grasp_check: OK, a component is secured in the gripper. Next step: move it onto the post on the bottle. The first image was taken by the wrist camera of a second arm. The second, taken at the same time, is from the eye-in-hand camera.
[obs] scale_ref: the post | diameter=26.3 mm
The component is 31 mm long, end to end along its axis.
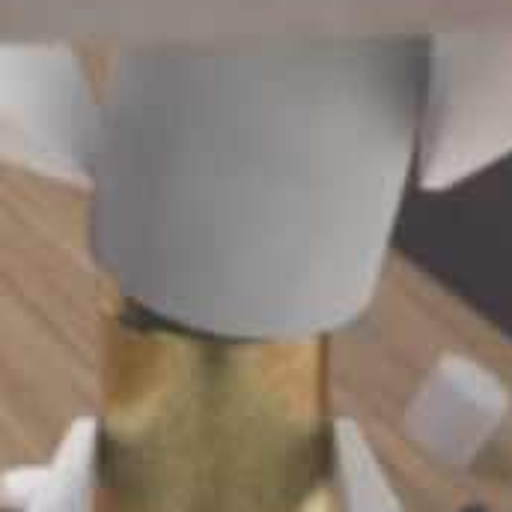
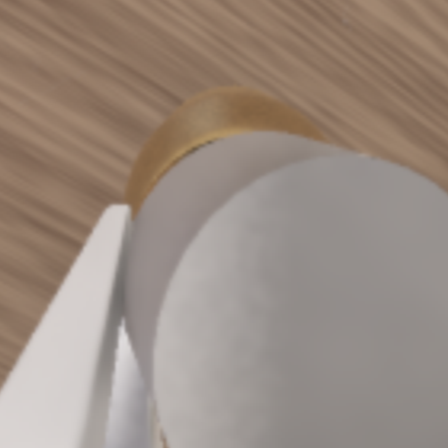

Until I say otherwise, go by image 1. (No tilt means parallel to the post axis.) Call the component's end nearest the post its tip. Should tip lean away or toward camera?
toward
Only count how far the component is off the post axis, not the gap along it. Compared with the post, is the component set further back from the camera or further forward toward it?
Further forward
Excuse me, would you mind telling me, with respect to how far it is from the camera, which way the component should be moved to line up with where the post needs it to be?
Farther from the camera
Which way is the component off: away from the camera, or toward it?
toward
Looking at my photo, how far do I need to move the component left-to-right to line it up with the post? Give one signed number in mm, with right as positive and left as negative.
-2 mm
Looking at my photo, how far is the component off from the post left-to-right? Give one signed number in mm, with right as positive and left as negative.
+2 mm
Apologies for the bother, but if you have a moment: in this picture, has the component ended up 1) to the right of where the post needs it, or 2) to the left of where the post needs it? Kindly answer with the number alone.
1
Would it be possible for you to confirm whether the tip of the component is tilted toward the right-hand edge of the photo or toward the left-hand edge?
It is tilted toward the left-hand edge.
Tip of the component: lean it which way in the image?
Right
